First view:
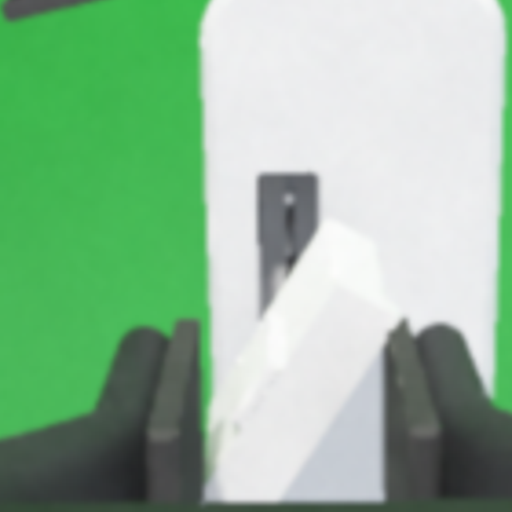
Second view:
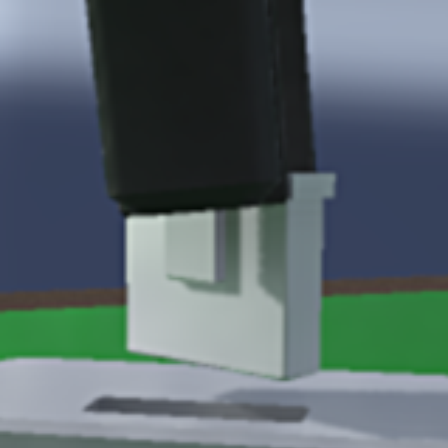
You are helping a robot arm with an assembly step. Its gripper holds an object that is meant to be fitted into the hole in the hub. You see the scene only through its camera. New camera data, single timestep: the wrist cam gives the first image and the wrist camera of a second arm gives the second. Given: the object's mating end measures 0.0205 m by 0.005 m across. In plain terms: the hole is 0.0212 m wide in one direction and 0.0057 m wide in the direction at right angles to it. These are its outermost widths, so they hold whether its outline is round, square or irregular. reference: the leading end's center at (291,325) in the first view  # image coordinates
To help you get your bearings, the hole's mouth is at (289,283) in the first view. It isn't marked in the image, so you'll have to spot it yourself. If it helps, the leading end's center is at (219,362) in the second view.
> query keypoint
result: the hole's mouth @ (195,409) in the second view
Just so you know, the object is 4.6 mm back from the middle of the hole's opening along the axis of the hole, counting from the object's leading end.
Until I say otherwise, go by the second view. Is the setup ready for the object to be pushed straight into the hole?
Not yet. Tilt the object's tail end 2.2° toward the viewer, pivoting on its leading end. Turn it 31.6° anticlockwise, as seen from its tail end. Shift the object 2.2 mm to the left. Then guide it straight in.

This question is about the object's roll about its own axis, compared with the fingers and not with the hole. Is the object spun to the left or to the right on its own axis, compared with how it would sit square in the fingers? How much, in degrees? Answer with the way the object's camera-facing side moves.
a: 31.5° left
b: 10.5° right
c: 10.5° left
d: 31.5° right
a
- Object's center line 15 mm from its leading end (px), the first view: (293,400)
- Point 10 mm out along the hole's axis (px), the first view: (285,326)
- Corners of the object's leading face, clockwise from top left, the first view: (327,217), (377,244), (257,428), (209,402)
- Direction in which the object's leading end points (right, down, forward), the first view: [0.02, -0.32, 0.95]
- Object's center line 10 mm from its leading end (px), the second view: (219,256)
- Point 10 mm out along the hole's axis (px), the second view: (194,306)
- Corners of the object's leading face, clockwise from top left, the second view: (126,352), (163,345), (321,373), (285,382)
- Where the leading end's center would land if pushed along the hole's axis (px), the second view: (219,409)
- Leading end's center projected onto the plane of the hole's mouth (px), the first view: (293,305)
